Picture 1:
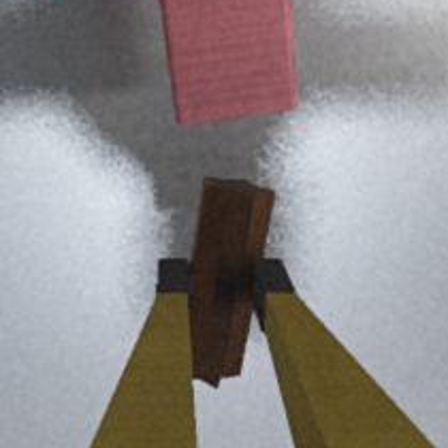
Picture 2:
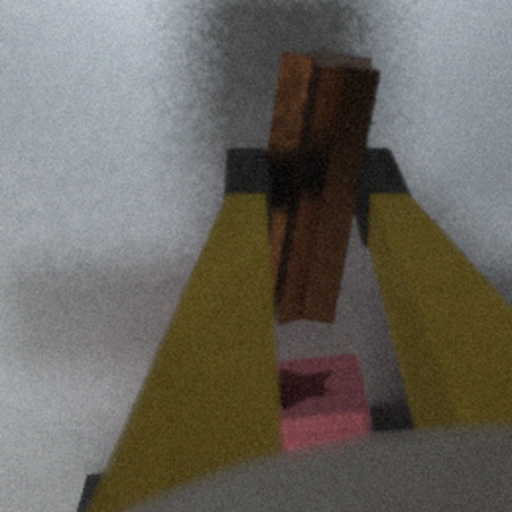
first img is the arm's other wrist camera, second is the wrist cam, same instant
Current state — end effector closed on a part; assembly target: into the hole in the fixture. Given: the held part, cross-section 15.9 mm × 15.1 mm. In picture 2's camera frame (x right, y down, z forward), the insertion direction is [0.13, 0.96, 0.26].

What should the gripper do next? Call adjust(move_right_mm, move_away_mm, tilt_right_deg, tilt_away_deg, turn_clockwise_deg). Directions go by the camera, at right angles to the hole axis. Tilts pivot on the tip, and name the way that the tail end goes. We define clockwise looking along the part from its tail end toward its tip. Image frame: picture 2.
adjust(-0.9, 1.7, -16, 4, 1)
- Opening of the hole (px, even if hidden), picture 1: (232, 106)
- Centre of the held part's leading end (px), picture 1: (236, 185)
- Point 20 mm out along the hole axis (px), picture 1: (242, 201)
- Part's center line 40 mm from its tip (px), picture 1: (206, 357)
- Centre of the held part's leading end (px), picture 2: (292, 306)
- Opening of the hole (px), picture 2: (297, 386)
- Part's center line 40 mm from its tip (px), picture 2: (331, 80)
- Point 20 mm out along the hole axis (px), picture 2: (283, 281)
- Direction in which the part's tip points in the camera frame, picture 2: [-0.14, 0.94, 0.32]
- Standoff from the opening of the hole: 15.9 mm
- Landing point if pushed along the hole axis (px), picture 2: (303, 390)
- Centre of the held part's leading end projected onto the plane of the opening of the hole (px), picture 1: (228, 109)
